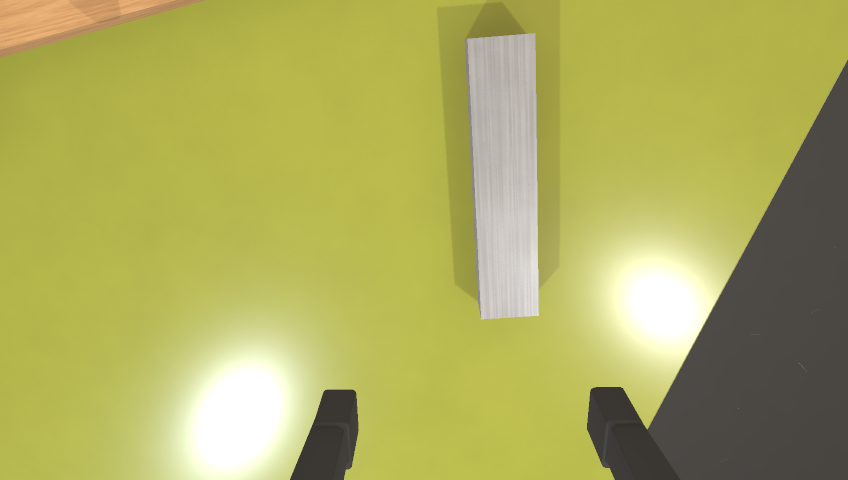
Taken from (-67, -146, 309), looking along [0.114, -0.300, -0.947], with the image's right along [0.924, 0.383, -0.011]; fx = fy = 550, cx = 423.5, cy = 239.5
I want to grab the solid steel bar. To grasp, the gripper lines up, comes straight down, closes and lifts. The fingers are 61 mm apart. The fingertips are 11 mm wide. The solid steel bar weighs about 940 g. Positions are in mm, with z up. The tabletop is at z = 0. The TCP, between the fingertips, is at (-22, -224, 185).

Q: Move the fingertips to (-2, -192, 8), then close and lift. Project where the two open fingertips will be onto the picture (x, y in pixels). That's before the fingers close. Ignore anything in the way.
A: (449, 181) and (559, 179)

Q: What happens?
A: It's held firmly, and lifts cleanly.
